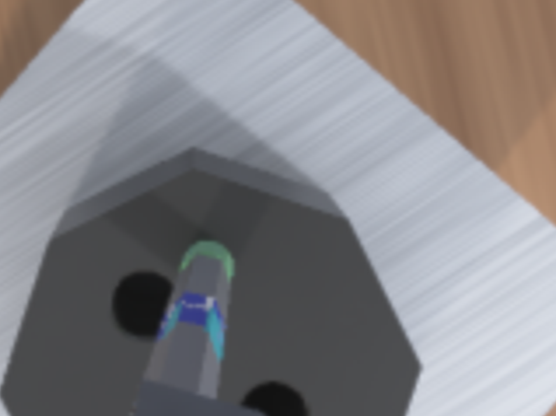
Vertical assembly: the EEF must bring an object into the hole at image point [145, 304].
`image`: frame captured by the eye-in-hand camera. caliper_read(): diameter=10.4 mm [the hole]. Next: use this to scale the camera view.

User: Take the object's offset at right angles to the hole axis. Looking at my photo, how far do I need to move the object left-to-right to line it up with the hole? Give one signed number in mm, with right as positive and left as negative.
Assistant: -9.5 mm

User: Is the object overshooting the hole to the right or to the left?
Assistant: right

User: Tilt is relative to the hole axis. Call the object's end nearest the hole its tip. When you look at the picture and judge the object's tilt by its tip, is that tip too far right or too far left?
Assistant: The tip is too far right.

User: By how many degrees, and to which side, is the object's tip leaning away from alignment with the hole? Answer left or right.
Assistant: 4 degrees, right

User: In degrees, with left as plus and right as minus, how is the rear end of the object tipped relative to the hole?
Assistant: +4°

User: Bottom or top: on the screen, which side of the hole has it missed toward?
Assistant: top
